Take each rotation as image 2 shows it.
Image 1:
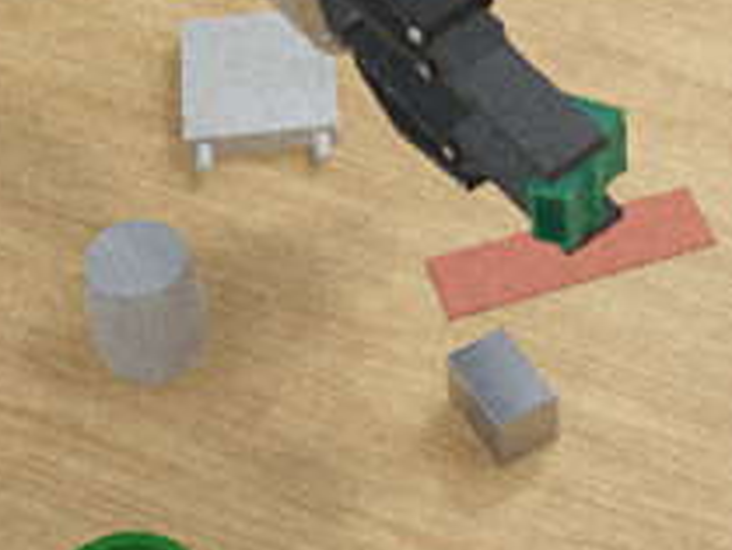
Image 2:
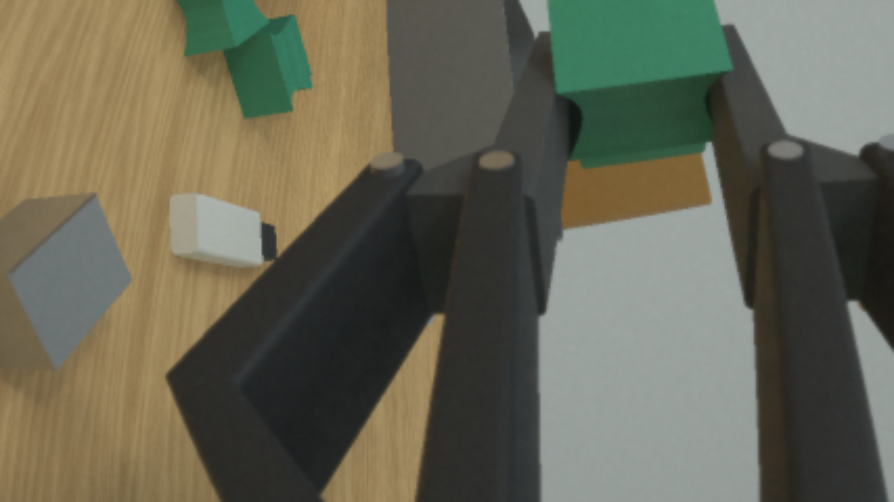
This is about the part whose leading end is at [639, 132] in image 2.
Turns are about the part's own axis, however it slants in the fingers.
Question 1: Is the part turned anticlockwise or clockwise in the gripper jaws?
anticlockwise
